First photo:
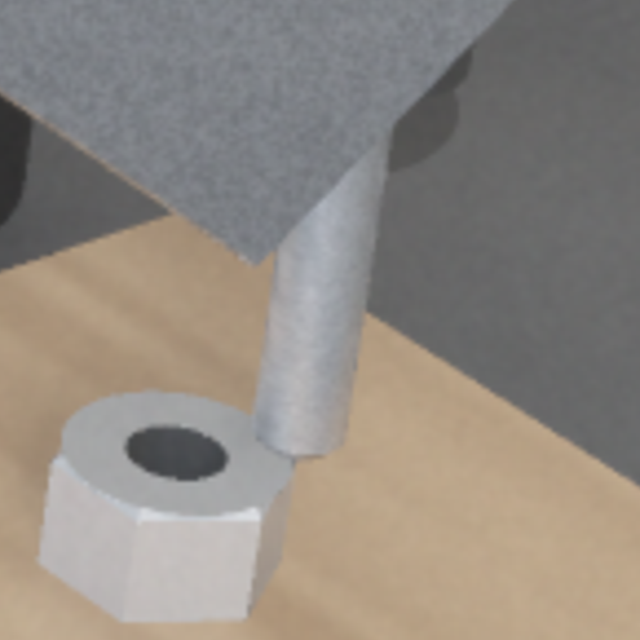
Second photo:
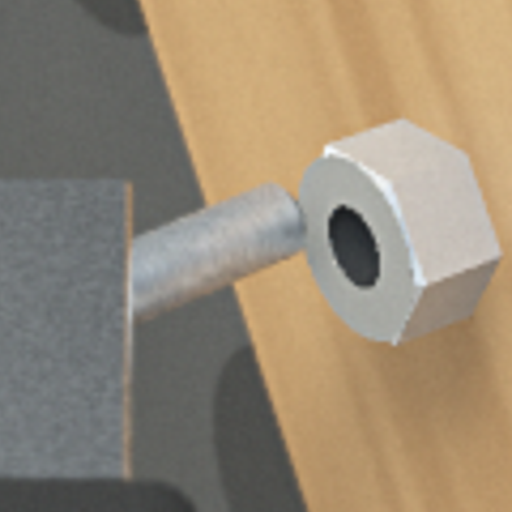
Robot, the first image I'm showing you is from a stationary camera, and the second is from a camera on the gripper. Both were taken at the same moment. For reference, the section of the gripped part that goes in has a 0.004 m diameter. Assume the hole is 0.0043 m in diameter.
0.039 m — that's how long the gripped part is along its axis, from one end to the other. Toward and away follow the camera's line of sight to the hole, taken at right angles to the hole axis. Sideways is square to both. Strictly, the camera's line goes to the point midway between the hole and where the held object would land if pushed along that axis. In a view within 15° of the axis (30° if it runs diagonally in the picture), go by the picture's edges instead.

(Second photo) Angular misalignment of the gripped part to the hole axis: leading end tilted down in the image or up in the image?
Up
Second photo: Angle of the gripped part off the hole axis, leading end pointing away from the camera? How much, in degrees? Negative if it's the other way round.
-2
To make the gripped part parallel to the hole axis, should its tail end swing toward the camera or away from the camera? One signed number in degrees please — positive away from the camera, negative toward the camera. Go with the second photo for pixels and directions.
-2
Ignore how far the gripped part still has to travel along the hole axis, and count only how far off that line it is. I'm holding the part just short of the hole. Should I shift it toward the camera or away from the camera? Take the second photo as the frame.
I should shift it toward the camera.
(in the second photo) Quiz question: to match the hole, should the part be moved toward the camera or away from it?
Toward it
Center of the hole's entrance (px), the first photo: (176, 453)
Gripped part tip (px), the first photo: (296, 444)
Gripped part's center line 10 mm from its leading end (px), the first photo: (328, 229)
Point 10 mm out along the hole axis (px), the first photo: (208, 243)
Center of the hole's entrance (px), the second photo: (354, 247)
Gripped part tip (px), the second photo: (290, 214)
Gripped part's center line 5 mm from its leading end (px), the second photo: (212, 248)
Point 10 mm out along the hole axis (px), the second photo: (193, 307)
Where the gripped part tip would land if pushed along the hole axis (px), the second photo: (293, 213)
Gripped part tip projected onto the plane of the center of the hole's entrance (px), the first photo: (296, 449)
